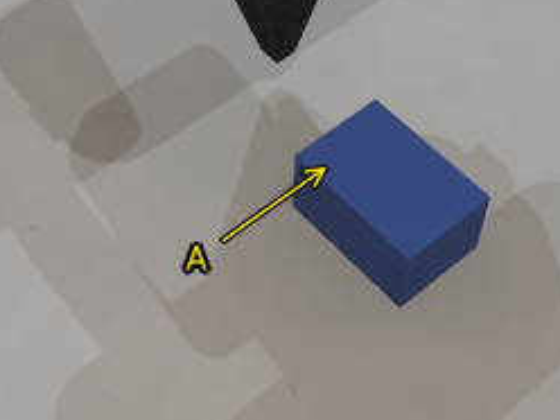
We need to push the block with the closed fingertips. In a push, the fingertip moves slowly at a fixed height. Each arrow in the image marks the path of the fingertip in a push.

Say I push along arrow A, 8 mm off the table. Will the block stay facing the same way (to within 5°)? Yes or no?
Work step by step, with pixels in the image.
The push goes from [223, 240] to [323, 168].
In the image, it goes mostly right.
The center of mass is at [387, 201].
The push's line passes above the center of mass.
Pushing right, above the center of mass, turns it clockwise.
Answer: No
